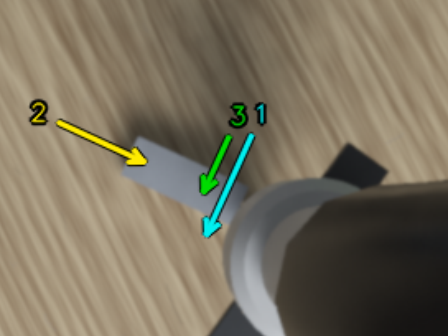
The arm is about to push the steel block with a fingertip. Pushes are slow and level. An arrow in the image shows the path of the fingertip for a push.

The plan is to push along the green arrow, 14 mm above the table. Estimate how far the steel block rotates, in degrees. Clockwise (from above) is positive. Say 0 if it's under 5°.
24
